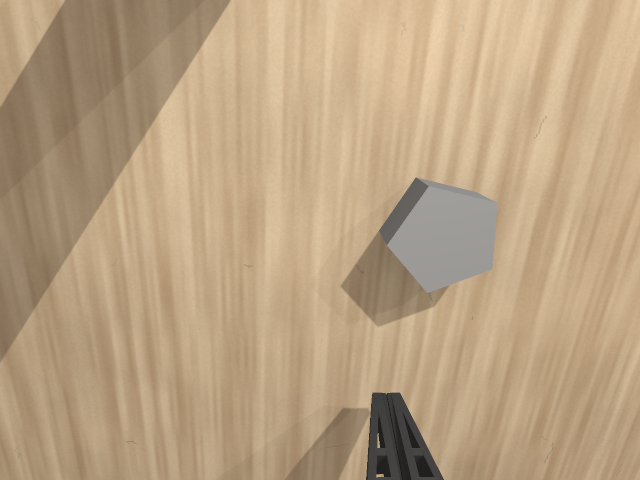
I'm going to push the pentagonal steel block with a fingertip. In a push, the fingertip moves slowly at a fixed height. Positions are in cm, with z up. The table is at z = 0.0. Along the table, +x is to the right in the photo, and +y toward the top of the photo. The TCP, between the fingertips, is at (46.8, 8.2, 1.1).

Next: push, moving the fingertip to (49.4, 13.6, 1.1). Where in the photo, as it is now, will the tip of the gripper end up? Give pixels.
(478, 255)

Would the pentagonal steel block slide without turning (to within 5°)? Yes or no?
No

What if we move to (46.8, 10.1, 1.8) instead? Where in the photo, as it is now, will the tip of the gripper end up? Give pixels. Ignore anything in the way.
(392, 365)

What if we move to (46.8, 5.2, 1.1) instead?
(381, 461)
